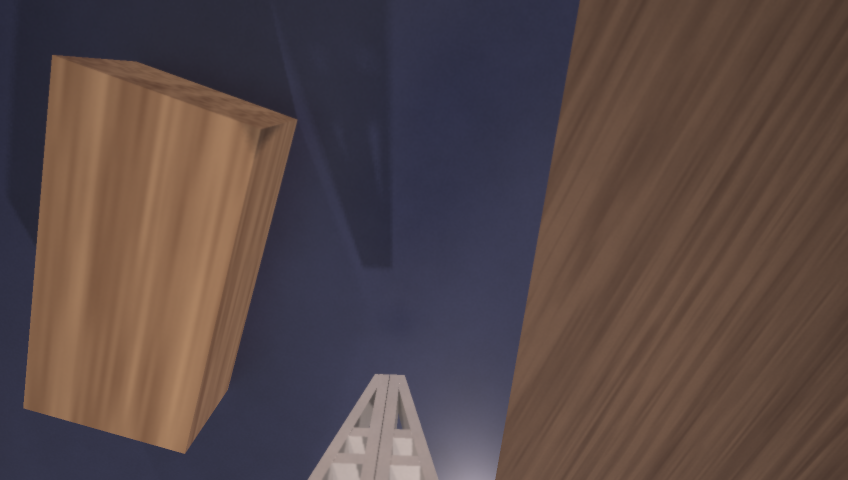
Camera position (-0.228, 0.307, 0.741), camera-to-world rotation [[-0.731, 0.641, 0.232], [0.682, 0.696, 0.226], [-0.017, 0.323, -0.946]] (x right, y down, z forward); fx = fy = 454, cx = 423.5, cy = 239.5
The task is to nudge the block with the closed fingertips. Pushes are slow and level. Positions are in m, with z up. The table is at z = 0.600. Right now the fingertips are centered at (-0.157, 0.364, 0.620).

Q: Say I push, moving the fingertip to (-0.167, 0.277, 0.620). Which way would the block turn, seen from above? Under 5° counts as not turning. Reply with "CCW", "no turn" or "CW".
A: CCW

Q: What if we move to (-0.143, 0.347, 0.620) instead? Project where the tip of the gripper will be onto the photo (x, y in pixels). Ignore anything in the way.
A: (321, 377)
